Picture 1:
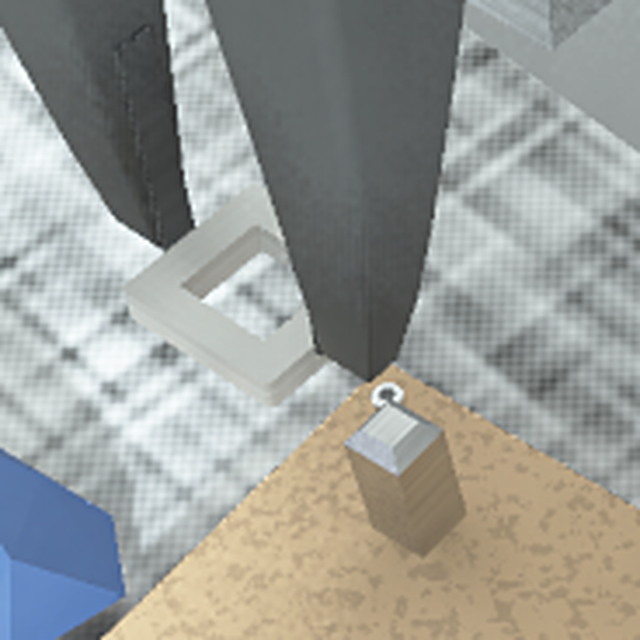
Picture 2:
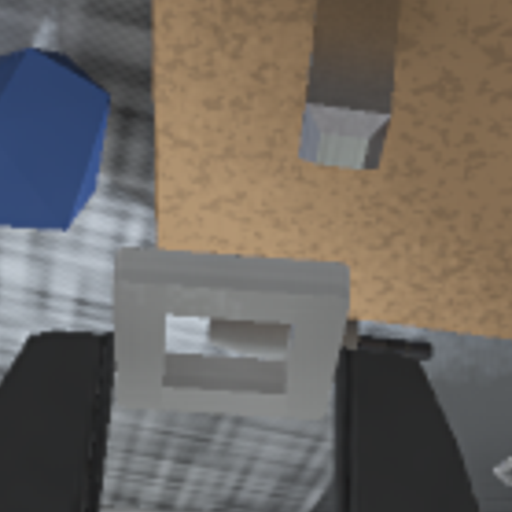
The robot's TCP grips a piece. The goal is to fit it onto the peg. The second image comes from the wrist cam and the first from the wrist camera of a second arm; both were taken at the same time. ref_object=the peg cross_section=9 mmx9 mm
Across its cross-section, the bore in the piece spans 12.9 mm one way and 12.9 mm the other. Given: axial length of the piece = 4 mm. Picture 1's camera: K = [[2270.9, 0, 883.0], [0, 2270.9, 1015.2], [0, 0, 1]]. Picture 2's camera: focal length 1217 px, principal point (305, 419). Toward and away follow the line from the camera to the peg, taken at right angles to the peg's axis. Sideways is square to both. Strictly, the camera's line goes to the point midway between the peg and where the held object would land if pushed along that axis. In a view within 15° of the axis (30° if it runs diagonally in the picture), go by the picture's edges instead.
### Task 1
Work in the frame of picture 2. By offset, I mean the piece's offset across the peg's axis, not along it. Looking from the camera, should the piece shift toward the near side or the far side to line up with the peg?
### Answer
Near side
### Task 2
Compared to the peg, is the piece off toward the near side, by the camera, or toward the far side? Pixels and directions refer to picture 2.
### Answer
Toward the far side, 5.1 mm.
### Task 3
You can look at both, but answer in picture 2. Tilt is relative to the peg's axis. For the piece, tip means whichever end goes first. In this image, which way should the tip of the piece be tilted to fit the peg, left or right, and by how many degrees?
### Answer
Right, 4 degrees
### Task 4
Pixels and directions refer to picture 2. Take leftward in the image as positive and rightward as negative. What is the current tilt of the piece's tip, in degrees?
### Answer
4°
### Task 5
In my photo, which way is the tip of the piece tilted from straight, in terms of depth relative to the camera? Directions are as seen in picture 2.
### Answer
Away from the camera
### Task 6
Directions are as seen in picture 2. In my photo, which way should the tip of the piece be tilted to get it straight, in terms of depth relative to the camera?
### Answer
Toward the camera
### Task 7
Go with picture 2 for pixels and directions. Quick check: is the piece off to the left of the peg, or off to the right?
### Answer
It's off to the left.
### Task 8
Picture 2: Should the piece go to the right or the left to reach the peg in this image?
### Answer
The right
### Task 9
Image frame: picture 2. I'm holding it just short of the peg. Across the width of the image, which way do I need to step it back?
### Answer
To the right.
